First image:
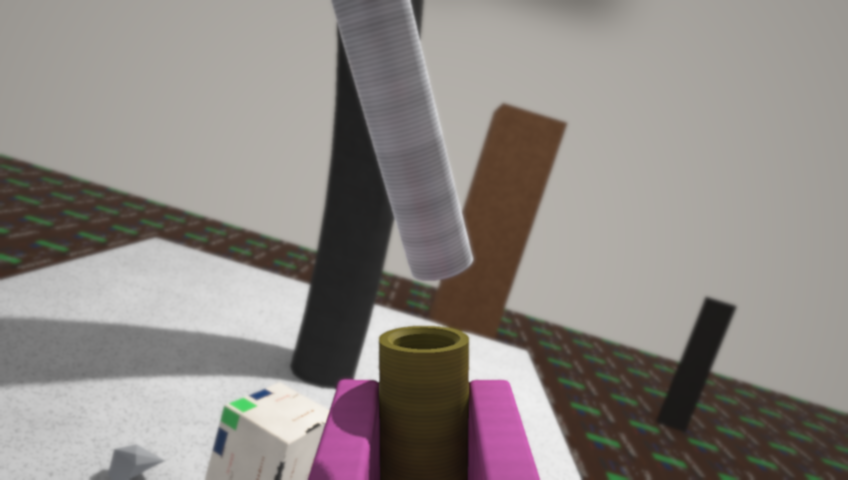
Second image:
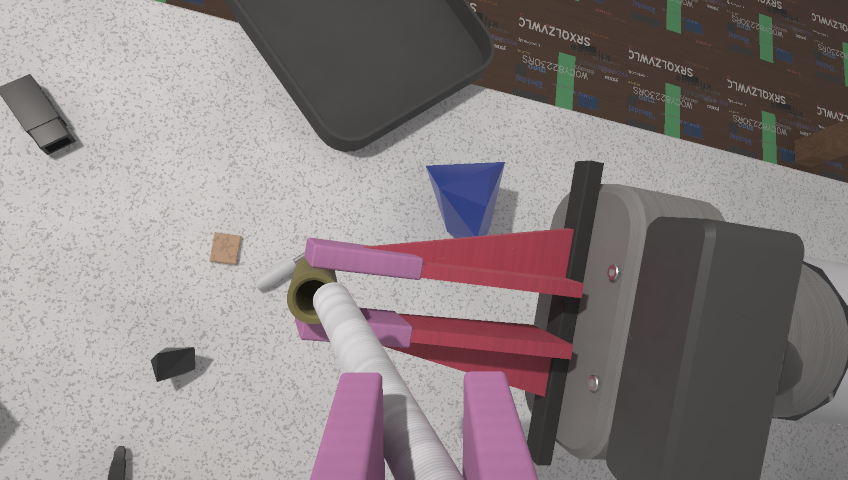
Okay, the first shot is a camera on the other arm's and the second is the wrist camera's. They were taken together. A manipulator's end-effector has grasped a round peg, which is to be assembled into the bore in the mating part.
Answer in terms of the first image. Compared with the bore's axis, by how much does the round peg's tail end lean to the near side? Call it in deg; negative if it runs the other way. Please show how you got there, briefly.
If it were straight, the round peg would be seen about 80° from end-on
It's seen about 65° from end-on
Its tail end leans 80 - 65 = 15° to the near side, so its leading end points to the far side
Final answer: +15
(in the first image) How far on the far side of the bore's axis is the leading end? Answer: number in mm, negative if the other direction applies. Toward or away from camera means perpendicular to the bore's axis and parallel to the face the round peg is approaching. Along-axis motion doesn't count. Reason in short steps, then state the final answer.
Leading end at (441, 265), bore at (423, 337)
Gap along the axis ≈ 11.4 mm
Pushed straight in, it lands at (441, 346)
Its miss has a component of 8.1 px to the near side
Scale that way ≈ 2.14 px/mm
Offset = 8.1 / 2.14 = 3.8 mm
Final answer: -3.8
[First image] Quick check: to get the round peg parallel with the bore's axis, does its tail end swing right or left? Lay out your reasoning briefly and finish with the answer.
Leading end at (441, 265)
30 mm back along its center line: (380, 38)
If it were straight, that would be at (442, 37)
The difference has a component of 59.3 px left
At about 8.11 px/mm, that's 59.3 / 8.11 = 7.3 mm
Its tail end leans asin(7.3 / 30) = 14° that way, so its leading end points right
Final answer: Right
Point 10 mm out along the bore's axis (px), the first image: (423, 270)
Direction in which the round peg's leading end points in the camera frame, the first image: [0.25, 0.90, 0.37]
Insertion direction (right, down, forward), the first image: [0.00, 0.99, 0.12]
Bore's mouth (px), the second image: (313, 298)
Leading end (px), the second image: (331, 299)
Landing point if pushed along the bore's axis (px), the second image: (330, 290)
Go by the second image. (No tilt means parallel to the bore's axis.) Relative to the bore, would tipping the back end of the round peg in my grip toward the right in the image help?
No
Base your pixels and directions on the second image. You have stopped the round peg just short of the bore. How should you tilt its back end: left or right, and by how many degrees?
Left, 12°
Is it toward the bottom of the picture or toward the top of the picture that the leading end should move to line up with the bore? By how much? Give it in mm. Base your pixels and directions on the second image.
1.8 mm down
